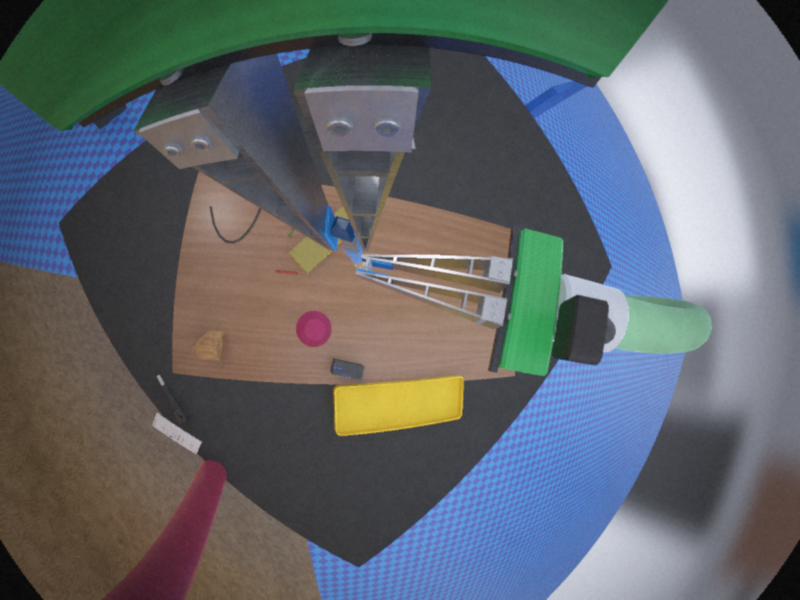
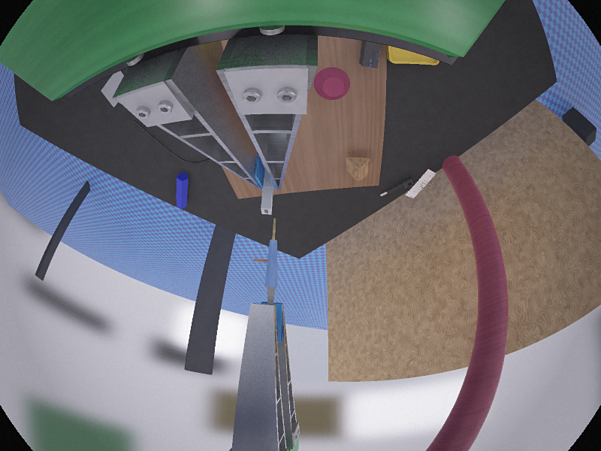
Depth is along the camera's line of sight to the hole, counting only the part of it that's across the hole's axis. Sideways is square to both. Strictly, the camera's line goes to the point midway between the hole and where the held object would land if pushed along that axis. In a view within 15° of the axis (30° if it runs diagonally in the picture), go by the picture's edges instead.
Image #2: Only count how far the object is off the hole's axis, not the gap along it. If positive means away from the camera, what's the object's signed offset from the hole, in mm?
-1.3 mm

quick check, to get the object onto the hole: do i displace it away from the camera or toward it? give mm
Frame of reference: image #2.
away from the camera, 1.3 mm

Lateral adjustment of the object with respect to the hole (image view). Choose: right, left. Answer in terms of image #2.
Left
